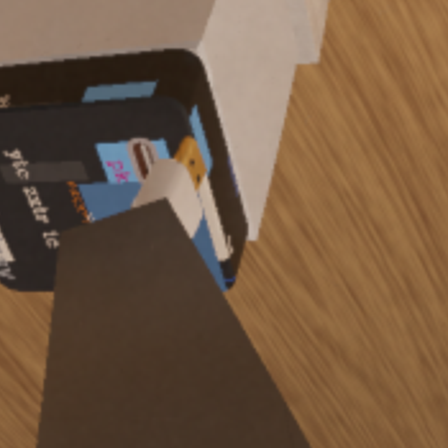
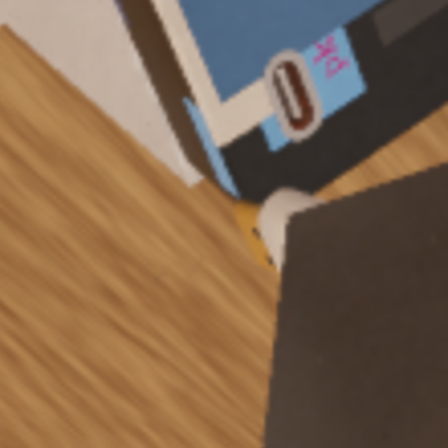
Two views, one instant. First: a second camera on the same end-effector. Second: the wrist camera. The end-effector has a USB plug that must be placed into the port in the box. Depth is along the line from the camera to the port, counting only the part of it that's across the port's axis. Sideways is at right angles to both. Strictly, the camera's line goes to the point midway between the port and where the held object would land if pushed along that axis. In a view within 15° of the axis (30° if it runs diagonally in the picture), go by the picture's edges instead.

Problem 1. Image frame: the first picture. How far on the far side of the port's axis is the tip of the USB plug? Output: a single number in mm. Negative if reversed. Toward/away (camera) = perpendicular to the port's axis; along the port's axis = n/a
-11.8

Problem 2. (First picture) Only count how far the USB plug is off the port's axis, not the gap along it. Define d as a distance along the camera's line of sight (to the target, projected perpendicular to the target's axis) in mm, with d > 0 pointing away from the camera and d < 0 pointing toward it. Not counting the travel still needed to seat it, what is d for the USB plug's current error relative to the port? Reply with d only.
-11.8

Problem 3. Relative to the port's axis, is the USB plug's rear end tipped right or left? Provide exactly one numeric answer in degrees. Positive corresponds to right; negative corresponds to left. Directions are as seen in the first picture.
-6

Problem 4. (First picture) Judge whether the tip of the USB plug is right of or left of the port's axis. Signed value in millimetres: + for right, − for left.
7.2

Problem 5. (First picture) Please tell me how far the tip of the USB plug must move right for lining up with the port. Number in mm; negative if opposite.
-7.2

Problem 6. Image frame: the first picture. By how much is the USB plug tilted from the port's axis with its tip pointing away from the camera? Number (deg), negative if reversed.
-11
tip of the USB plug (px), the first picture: [195, 154]
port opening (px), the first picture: [146, 162]
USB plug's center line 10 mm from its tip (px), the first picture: [172, 202]
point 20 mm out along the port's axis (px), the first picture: [114, 244]
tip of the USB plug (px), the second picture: [253, 232]
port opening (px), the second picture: [293, 95]
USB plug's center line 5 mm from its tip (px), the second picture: [282, 244]
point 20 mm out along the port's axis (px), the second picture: [400, 170]
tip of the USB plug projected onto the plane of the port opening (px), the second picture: [221, 204]
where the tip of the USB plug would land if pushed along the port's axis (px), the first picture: [204, 127]
